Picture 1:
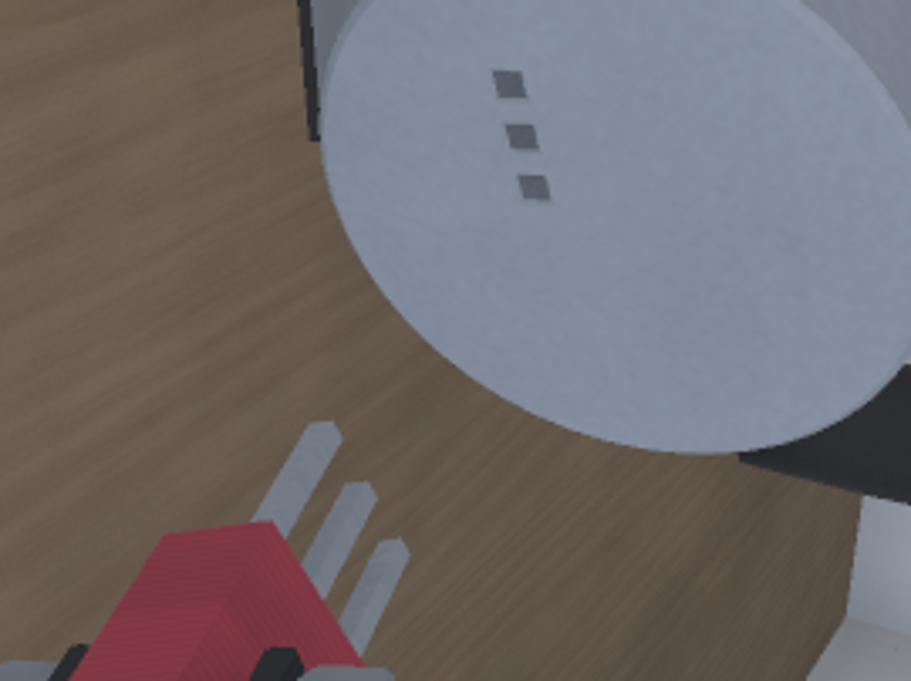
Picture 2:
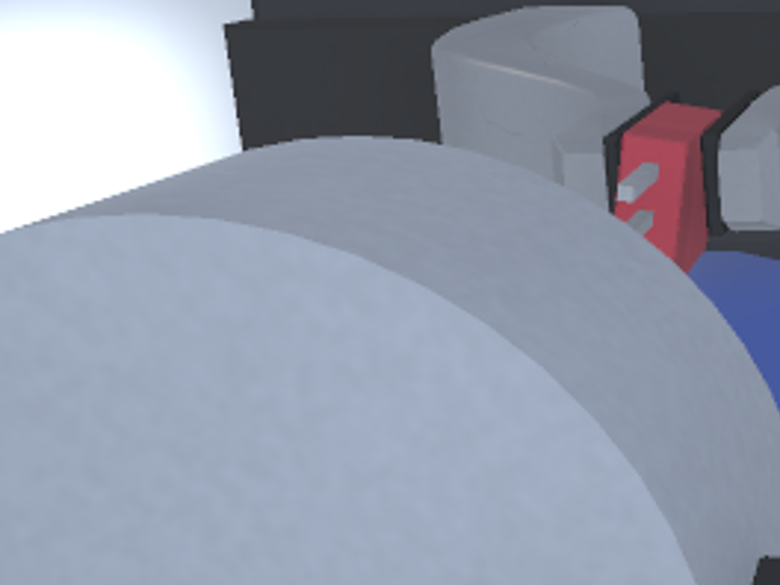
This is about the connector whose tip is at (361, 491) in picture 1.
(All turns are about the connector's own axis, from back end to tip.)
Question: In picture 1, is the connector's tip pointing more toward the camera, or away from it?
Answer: away

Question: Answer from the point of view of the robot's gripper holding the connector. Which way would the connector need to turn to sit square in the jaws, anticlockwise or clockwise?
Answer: clockwise

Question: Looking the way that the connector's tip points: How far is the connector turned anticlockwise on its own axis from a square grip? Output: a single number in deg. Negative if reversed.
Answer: 11
